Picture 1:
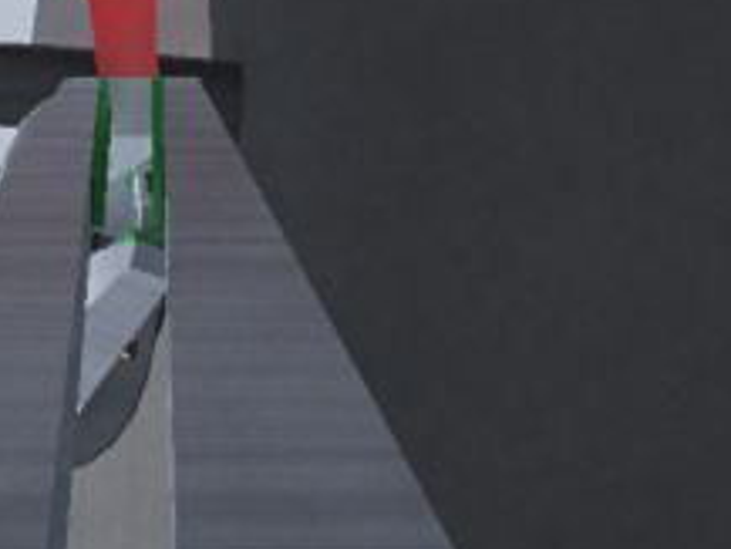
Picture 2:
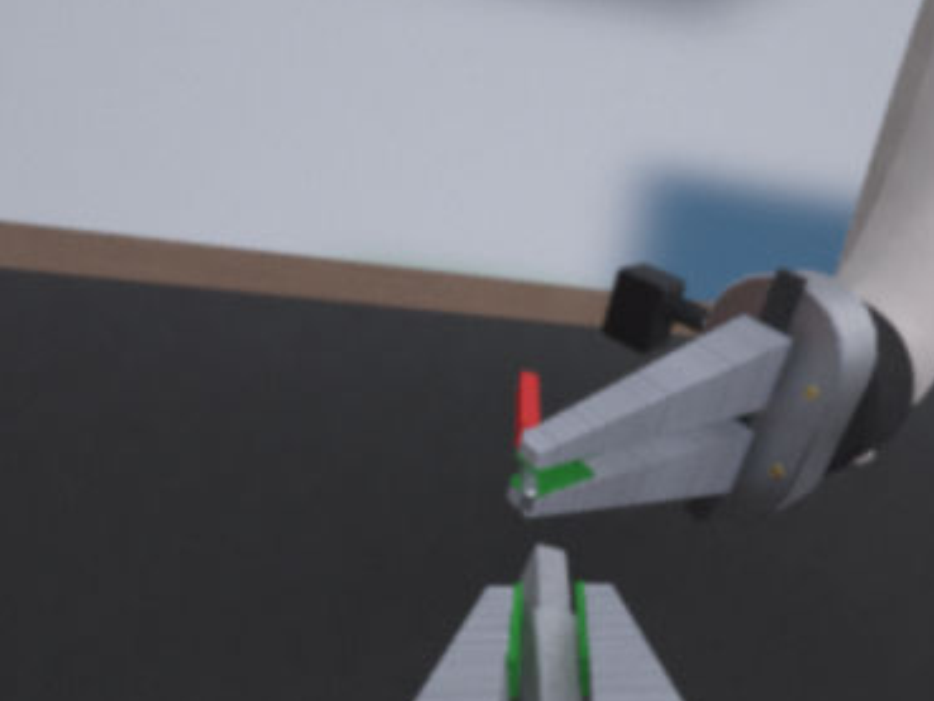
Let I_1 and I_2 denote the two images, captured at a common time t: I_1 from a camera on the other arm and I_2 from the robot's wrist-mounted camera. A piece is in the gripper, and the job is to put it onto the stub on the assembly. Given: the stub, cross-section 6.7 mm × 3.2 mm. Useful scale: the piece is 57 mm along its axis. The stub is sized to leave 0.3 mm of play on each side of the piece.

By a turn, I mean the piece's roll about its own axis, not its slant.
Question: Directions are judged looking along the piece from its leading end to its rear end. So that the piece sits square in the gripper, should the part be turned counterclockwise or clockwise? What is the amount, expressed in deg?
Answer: Clockwise, 23.1°

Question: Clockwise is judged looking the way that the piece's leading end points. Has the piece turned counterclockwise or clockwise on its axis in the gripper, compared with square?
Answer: Clockwise

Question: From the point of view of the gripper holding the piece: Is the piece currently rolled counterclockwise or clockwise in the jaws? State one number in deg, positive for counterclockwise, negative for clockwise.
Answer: -23.1

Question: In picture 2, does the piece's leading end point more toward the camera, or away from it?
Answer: Away
